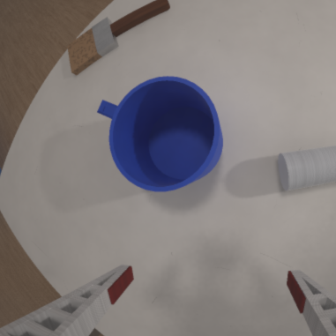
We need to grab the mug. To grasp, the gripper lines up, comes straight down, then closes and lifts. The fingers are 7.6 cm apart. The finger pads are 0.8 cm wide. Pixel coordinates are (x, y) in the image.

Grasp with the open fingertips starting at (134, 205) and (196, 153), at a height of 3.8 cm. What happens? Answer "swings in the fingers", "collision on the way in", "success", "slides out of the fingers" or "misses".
success
